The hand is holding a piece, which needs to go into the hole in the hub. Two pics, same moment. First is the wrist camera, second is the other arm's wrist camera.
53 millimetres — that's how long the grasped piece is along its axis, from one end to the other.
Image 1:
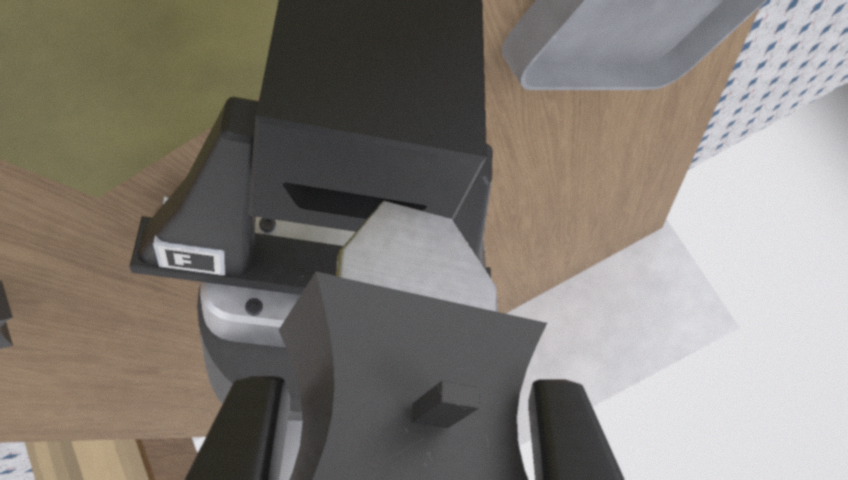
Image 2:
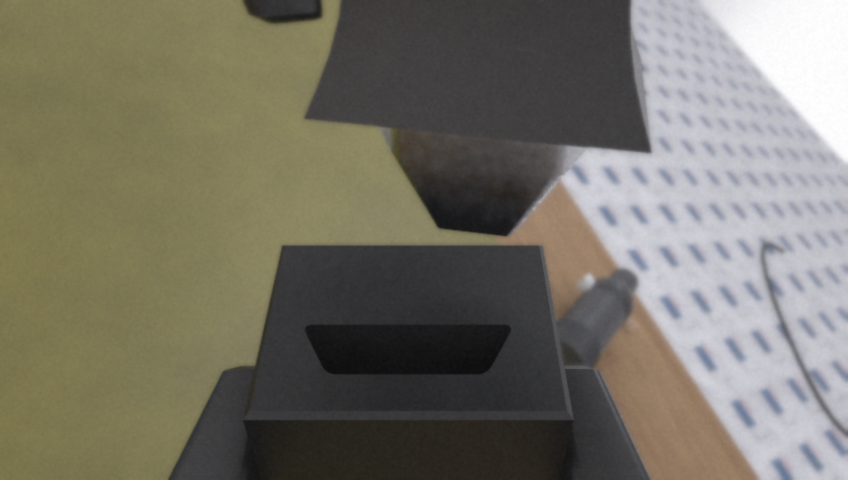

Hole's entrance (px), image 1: (353, 205)
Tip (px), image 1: (414, 216)
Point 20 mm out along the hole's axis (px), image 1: (344, 300)
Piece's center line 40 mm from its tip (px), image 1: (407, 454)
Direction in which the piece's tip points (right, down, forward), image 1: [0.01, -0.84, 0.54]
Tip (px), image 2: (474, 224)
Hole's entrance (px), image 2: (407, 348)
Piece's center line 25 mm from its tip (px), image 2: (485, 50)
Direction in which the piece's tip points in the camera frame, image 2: [-0.01, 0.75, 0.66]
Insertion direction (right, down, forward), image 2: [0.00, 0.74, 0.68]
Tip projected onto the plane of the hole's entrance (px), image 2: (471, 272)
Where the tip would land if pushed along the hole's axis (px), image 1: (415, 172)

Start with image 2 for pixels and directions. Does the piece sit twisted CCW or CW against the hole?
It sits twisted 10° CW.

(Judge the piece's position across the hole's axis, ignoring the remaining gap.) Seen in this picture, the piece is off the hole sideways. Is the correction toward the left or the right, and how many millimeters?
Toward the left, 8 mm

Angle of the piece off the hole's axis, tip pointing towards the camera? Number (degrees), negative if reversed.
+1

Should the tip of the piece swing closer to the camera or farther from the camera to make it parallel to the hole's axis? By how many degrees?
Farther, 1°

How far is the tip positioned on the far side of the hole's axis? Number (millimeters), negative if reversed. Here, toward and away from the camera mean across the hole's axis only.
+14

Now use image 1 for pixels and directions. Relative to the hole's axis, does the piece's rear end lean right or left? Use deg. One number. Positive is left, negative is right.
-1

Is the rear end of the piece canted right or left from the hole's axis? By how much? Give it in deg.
Right, 1°

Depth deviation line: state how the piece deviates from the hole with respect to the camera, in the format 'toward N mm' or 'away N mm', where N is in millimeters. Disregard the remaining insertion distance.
toward 12 mm

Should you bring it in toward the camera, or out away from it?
Out away from it
